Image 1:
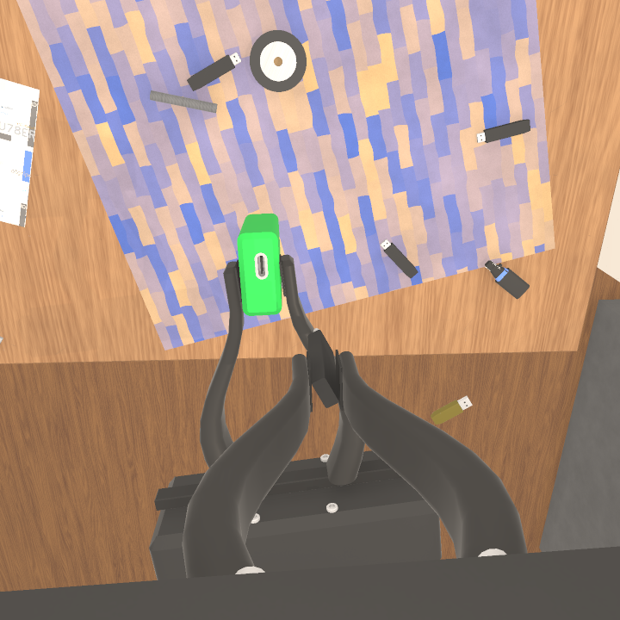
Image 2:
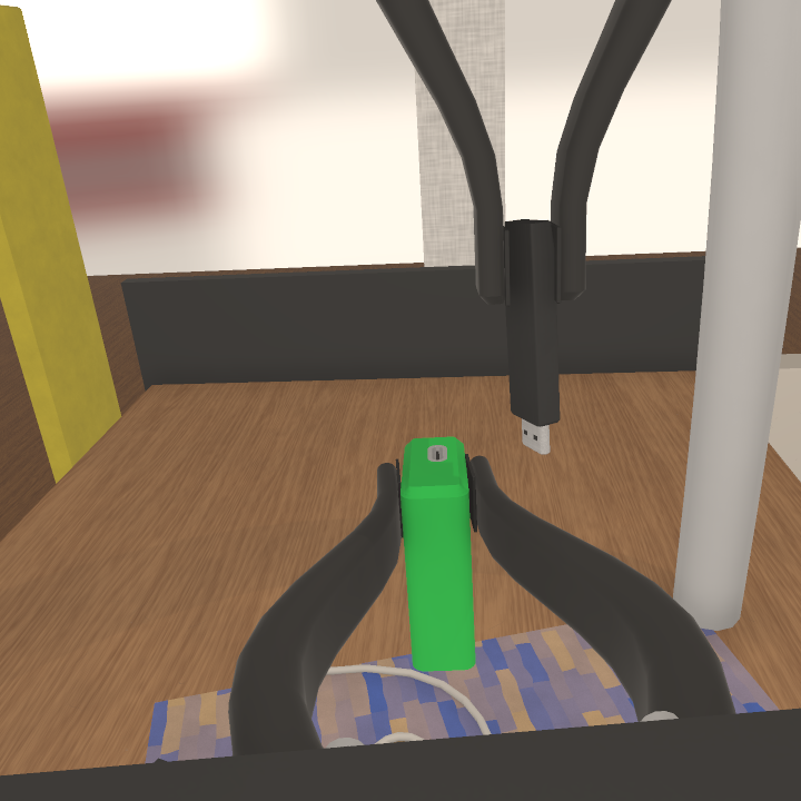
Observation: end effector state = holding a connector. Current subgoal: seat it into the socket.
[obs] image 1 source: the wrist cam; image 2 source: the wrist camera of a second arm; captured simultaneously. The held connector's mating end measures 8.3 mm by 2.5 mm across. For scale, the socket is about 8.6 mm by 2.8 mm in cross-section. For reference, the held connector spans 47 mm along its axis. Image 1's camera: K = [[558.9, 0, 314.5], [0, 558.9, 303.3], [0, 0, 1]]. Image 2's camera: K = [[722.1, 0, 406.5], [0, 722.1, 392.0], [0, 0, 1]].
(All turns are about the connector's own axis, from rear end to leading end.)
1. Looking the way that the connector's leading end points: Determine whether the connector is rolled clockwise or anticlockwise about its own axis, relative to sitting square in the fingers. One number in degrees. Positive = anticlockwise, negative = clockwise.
+26

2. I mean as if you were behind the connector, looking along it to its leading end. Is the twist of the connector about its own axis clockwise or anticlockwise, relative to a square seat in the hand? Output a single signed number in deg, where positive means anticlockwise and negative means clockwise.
+26

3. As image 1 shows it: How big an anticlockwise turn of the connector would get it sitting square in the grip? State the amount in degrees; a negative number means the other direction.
-26

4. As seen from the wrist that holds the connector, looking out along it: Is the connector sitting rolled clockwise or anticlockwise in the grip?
Anticlockwise
